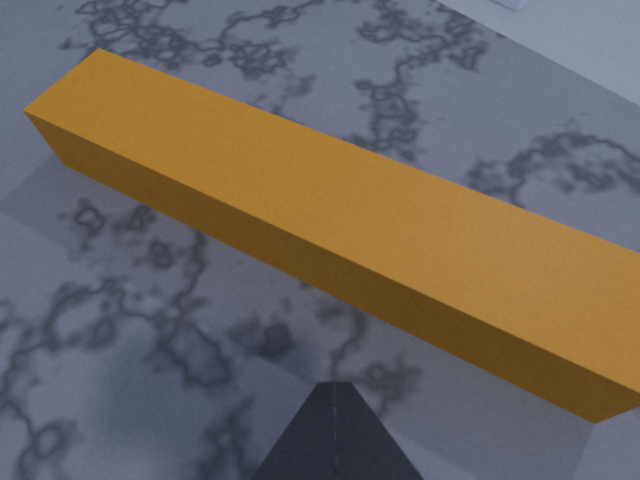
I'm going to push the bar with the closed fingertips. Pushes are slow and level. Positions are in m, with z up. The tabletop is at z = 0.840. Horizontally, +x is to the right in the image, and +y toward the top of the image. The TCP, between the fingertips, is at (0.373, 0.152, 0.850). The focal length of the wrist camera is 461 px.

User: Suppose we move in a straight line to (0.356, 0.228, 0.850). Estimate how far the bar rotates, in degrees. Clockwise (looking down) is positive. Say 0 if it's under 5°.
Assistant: 0
